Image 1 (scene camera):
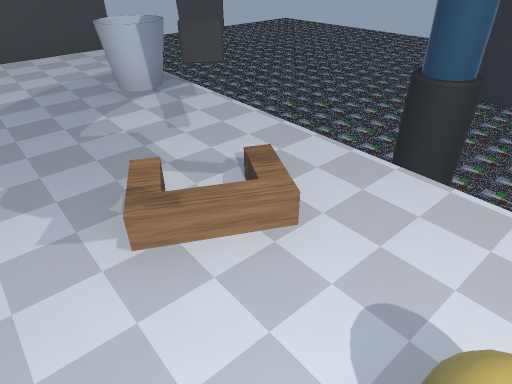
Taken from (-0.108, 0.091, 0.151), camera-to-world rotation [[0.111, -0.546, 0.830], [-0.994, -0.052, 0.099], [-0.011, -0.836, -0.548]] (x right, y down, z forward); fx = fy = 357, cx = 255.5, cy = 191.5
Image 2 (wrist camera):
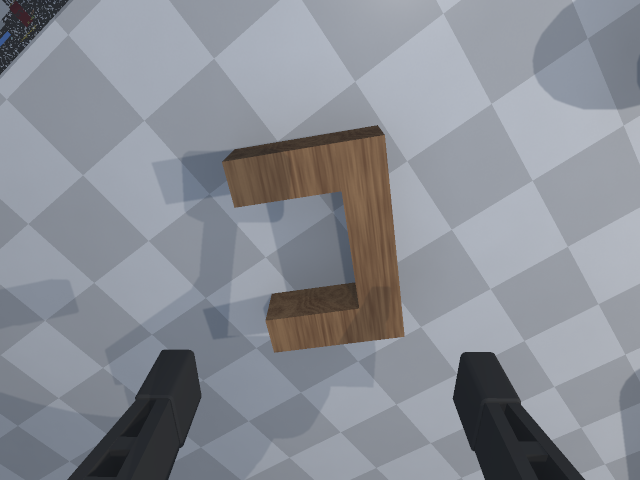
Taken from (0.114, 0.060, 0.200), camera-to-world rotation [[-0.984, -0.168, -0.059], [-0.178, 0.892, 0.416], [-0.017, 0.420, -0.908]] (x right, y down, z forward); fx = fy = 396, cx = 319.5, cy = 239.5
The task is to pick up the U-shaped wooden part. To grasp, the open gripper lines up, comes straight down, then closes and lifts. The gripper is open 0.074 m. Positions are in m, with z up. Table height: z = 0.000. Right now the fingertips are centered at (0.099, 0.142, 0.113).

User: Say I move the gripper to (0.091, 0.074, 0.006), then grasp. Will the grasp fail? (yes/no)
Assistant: yes
